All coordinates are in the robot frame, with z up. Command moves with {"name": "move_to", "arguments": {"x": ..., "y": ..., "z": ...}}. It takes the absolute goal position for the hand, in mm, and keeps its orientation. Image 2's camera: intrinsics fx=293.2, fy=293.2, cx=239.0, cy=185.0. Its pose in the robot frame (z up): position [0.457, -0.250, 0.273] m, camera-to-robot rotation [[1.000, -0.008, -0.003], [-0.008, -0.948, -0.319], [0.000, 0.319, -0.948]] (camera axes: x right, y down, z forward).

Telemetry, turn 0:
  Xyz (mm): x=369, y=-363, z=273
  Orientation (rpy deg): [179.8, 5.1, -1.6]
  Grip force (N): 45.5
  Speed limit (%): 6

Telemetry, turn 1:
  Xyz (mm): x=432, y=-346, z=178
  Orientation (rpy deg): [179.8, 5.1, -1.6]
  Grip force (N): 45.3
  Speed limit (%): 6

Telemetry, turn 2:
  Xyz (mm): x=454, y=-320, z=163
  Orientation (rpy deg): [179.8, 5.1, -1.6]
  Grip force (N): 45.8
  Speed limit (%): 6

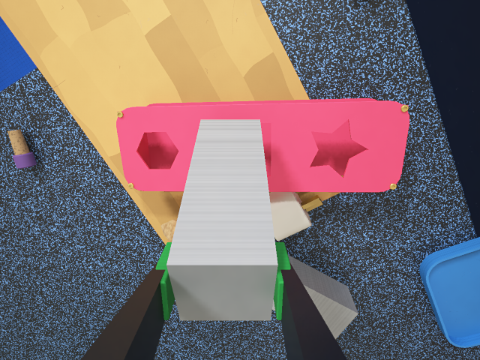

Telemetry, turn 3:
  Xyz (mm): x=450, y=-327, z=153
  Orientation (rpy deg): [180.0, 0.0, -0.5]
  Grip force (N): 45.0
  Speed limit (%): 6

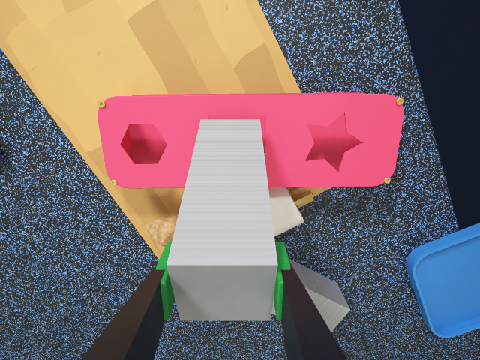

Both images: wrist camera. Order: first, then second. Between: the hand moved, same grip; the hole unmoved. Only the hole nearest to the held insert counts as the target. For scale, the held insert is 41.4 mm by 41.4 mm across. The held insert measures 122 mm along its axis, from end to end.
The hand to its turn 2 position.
{"name": "move_to", "arguments": {"x": 454, "y": -320, "z": 163}}
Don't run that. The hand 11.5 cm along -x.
{"name": "move_to", "arguments": {"x": 335, "y": -327, "z": 153}}
